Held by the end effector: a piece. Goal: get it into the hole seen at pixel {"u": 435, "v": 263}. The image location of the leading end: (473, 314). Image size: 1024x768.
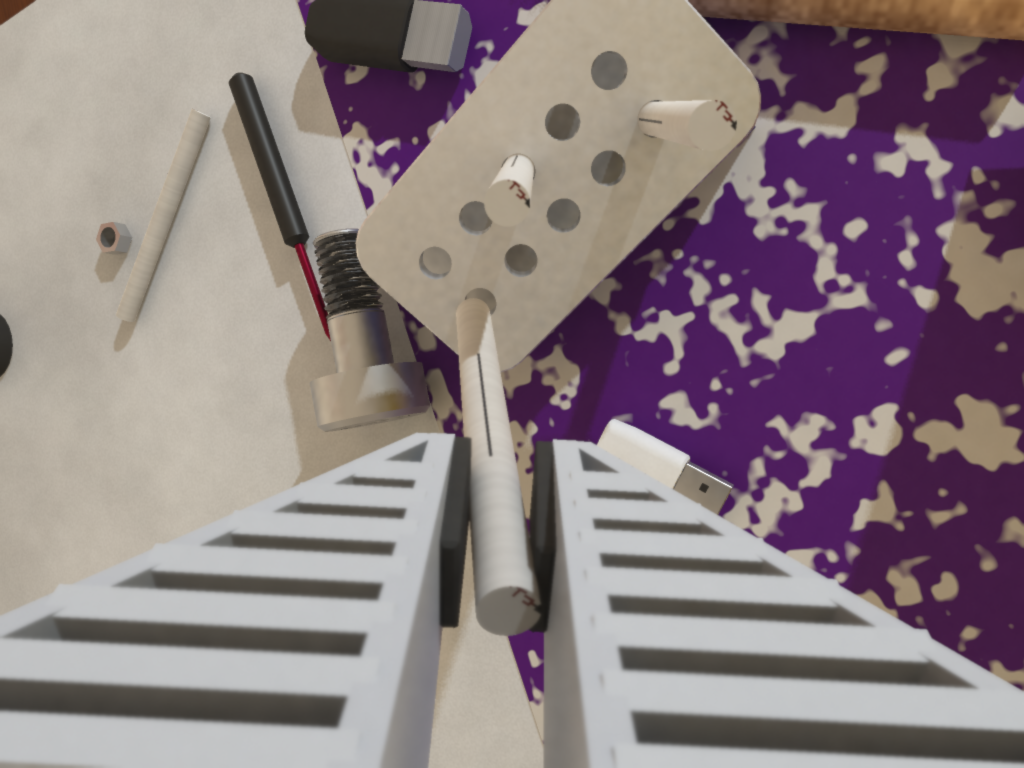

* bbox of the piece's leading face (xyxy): [456, 298, 489, 329]
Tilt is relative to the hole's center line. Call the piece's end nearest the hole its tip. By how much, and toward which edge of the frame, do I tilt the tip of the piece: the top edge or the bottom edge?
7° toward the bottom edge
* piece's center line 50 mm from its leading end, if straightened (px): (435, 429)
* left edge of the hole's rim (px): (418, 263)
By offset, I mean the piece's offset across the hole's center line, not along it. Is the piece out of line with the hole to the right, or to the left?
right
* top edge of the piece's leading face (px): (472, 298)
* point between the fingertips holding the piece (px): (501, 478)
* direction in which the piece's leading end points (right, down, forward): [-0.09, -0.46, 0.89]
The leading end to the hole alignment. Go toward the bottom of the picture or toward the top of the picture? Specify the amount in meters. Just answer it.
up, 0.005 m
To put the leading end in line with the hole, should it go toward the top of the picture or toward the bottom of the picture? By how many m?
up, 0.005 m
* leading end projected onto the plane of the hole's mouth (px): (481, 287)
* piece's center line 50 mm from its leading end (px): (492, 474)
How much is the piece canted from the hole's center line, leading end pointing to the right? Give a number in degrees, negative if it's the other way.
-7
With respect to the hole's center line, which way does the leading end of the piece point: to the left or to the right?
left
